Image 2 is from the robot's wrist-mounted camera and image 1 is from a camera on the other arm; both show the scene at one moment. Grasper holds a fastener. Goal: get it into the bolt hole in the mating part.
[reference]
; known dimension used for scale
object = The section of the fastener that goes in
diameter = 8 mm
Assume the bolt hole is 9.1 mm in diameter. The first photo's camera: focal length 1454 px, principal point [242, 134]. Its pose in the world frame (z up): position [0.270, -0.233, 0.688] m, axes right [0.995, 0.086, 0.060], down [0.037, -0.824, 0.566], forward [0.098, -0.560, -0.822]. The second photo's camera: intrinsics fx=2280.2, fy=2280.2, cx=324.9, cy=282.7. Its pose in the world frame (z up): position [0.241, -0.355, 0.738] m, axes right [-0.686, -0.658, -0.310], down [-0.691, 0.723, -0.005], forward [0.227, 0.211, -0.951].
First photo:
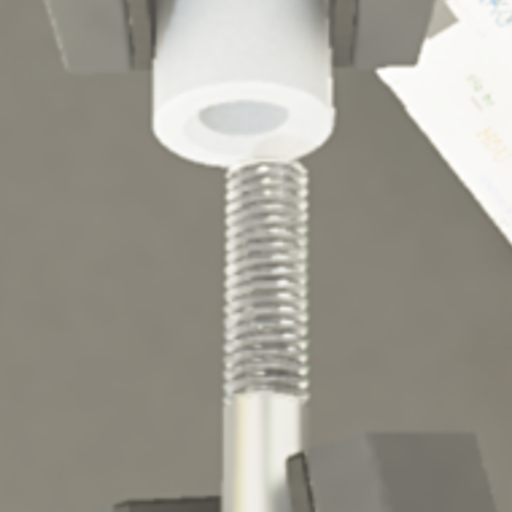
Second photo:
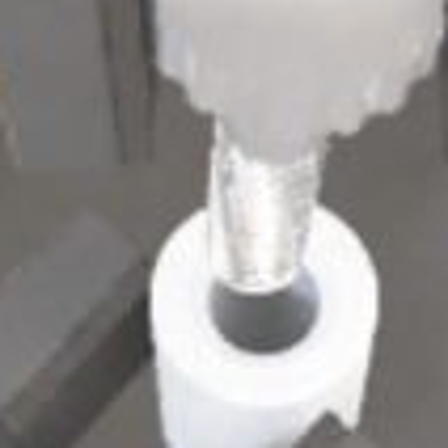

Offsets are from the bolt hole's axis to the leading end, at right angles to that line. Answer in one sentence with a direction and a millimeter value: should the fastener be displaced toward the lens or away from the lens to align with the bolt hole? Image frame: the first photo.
It should be displaced 1.4 mm toward the lens.
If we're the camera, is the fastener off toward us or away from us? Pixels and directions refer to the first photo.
away from us
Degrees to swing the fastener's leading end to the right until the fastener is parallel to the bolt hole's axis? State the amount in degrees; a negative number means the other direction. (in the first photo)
-1
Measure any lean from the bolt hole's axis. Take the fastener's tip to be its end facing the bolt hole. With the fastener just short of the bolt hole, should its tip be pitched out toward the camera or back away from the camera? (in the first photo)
Back away from the camera
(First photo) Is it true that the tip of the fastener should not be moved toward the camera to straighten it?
Yes
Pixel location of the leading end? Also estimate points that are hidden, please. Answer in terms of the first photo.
[267, 170]
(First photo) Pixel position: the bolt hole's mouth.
[243, 129]
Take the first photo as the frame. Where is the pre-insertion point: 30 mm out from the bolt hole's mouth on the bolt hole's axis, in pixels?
[247, 424]
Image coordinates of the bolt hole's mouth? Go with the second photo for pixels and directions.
[264, 295]
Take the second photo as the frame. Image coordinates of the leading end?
[254, 247]
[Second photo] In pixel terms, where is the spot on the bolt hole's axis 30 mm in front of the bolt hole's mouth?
[271, 140]
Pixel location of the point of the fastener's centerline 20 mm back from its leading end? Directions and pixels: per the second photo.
[271, 137]
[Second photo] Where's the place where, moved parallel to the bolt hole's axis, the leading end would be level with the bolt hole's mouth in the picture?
[254, 265]
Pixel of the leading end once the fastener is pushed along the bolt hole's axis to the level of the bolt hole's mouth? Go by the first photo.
[266, 135]
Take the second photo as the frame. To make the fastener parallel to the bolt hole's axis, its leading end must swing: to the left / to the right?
right
